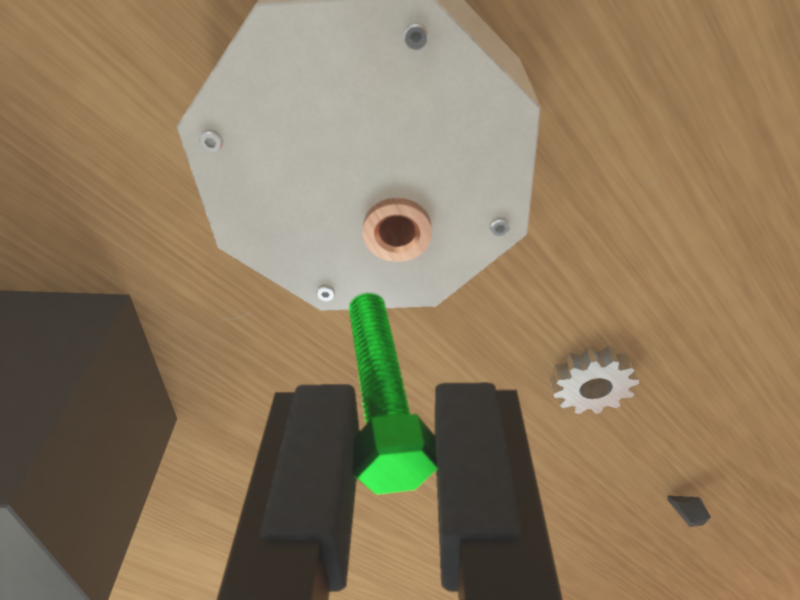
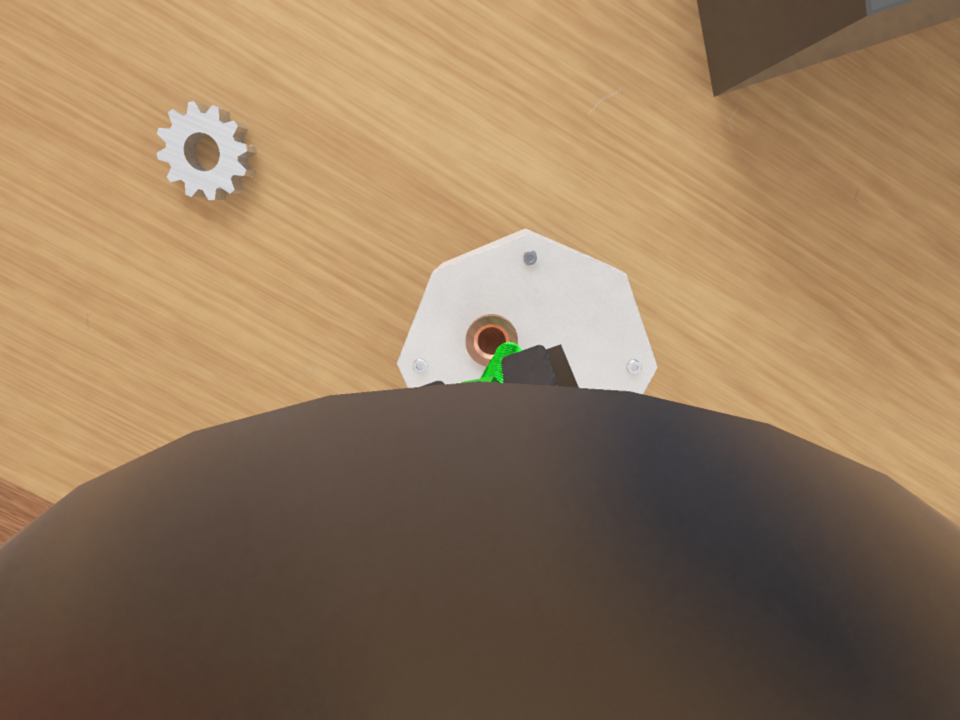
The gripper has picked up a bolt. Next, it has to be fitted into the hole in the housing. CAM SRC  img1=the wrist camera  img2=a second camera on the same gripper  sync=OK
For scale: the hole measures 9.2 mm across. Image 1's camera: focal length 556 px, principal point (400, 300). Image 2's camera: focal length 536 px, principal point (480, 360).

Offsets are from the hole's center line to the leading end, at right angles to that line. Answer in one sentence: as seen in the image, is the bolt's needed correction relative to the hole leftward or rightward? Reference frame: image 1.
Its needed correction is rightward.

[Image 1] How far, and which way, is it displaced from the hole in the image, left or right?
6 mm left

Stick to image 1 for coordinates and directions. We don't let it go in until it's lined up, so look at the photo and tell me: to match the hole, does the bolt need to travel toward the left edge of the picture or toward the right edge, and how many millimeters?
Toward the right edge, 6 mm

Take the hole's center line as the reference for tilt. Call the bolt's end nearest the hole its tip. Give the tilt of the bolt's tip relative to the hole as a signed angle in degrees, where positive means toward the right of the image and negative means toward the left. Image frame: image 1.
-10°

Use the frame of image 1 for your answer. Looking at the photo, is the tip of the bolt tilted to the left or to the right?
To the left.

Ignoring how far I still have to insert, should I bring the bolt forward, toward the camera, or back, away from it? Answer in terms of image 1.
I should bring it forward.
